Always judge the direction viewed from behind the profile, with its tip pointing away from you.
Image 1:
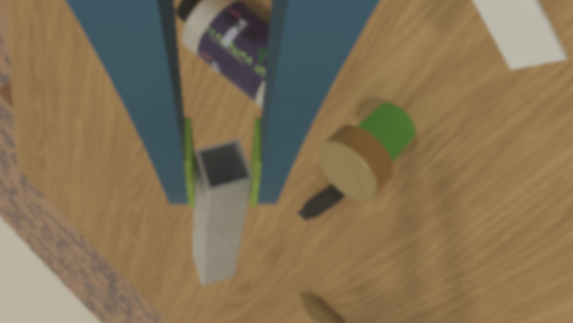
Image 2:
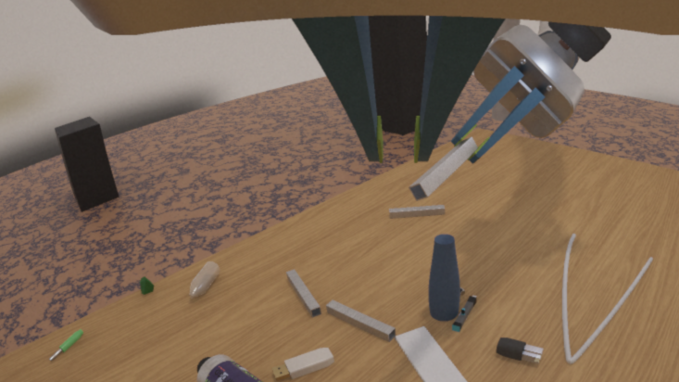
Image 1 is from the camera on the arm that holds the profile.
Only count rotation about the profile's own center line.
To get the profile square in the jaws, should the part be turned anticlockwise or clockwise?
clockwise
